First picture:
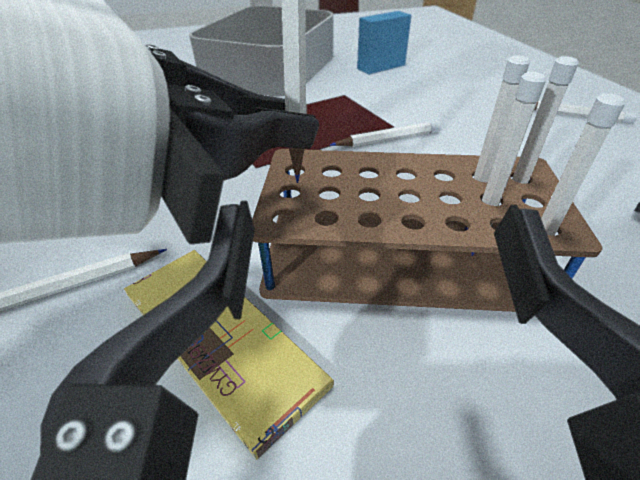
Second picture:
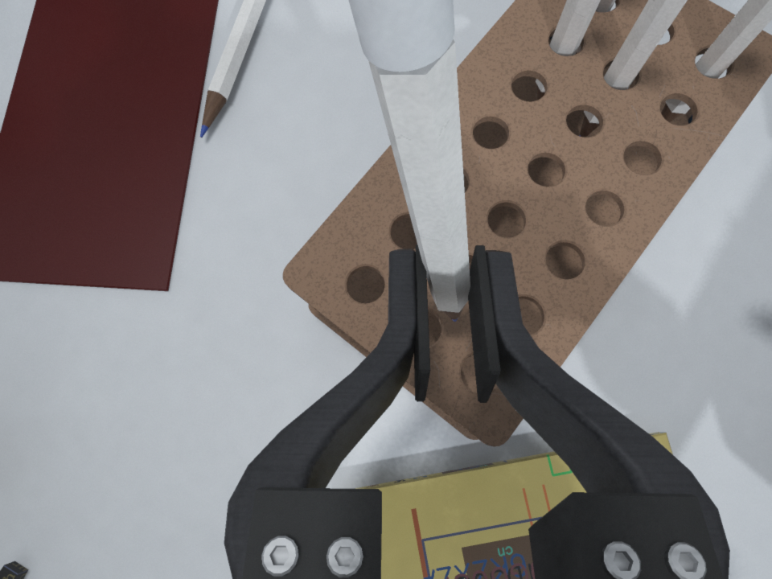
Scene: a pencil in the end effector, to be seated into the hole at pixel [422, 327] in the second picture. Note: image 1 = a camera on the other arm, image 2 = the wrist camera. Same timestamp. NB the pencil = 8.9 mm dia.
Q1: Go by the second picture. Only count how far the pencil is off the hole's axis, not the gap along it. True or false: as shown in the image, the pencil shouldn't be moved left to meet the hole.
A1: False
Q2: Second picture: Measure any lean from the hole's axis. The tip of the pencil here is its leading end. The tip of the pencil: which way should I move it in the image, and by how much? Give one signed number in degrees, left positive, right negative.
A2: 8°
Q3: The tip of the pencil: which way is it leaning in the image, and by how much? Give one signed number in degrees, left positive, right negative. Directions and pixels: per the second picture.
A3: -8°
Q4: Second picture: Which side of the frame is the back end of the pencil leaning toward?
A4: Left
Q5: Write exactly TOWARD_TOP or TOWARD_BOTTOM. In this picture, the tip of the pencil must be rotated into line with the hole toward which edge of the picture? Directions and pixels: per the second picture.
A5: TOWARD_TOP
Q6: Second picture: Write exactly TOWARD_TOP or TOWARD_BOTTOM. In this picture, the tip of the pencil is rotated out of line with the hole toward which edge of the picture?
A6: TOWARD_BOTTOM
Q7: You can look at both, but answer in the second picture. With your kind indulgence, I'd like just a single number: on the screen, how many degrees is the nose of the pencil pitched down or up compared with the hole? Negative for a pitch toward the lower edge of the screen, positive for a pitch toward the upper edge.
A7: -7°
